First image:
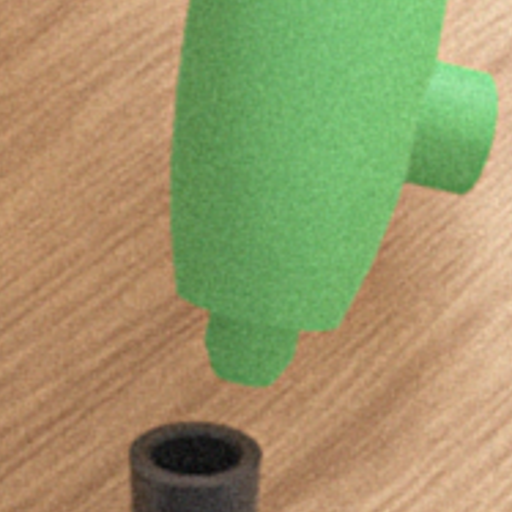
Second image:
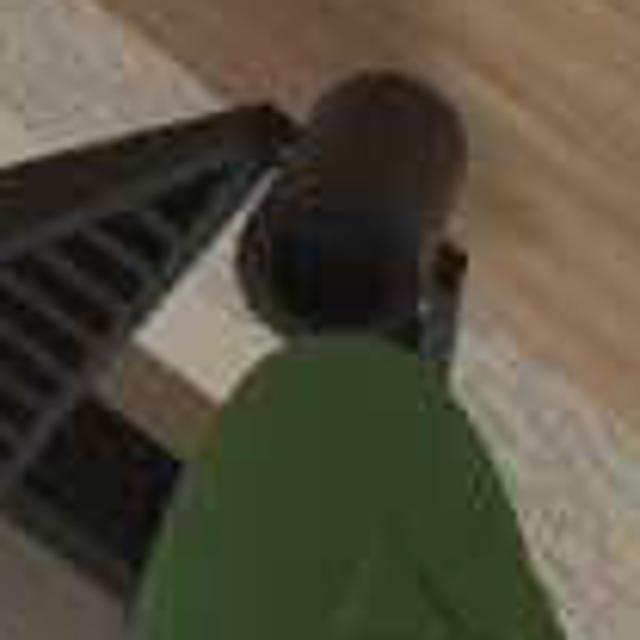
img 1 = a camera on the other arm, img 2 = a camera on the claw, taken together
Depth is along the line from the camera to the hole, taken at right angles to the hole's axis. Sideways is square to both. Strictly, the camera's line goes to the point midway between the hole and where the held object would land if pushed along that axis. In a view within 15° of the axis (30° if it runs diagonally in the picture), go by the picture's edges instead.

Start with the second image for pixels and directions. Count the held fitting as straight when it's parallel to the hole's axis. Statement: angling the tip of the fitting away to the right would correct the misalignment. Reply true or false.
true
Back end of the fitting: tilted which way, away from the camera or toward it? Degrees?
Toward the camera, 5°
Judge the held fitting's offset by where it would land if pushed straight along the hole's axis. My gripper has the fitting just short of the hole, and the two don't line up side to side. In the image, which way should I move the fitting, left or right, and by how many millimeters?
Left, 4.7 mm
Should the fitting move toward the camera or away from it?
toward
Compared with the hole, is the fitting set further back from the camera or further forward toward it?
Further back
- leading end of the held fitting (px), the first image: [242, 376]
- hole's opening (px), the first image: [195, 451]
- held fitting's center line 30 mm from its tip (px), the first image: [298, 104]
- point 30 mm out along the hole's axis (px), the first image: [199, 195]
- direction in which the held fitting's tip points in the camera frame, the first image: [-0.19, 0.96, 0.19]
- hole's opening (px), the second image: [326, 273]
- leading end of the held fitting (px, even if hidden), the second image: [342, 382]
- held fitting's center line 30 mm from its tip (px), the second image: [340, 630]
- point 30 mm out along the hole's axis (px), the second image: [225, 483]
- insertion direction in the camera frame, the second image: [0.23, -0.51, 0.83]
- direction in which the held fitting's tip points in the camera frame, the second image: [0.01, -0.52, 0.85]
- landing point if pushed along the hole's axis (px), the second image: [369, 317]
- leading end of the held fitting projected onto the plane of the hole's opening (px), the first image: [239, 456]
